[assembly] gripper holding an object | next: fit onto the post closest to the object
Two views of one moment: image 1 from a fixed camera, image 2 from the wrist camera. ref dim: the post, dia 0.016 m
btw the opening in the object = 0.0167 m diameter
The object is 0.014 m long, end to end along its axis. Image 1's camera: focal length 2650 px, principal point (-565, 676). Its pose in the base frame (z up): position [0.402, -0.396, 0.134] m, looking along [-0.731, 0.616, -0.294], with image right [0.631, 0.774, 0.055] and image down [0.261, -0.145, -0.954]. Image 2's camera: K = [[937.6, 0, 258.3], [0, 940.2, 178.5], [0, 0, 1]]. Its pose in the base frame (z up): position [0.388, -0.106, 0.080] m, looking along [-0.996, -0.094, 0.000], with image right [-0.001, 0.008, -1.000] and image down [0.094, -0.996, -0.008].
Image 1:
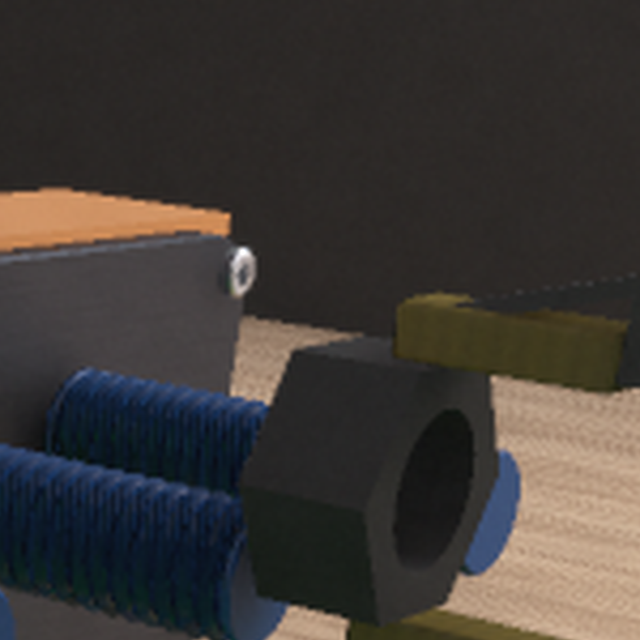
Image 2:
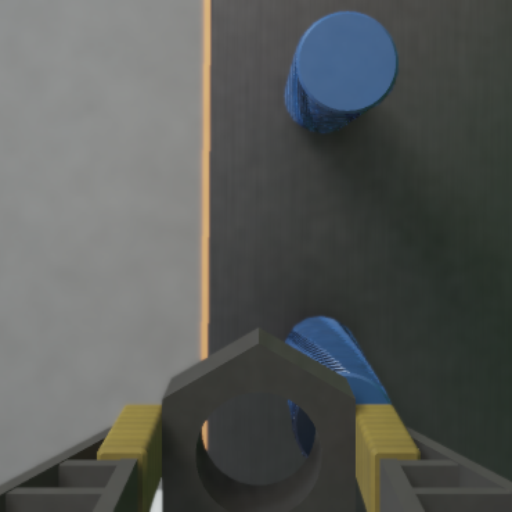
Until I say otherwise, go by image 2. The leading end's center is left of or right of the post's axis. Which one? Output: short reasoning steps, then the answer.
Leading end at (258, 428), post at (344, 424)
Gap along the axis ≈ 2.7 mm
Pushed straight on, it lands at (258, 423)
Its miss has a component of 85.9 px left
Scale that way ≈ 6.68 px/mm
Offset = 85.9 / 6.68 = 12.9 mm
So: left
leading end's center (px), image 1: (308, 465)
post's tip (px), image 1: (265, 580)
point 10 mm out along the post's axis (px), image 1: (354, 601)
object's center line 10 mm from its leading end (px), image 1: (400, 484)
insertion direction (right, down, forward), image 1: [-0.70, -0.25, 0.67]
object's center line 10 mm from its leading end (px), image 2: (258, 447)
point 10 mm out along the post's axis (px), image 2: (351, 443)
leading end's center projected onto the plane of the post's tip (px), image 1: (284, 460)
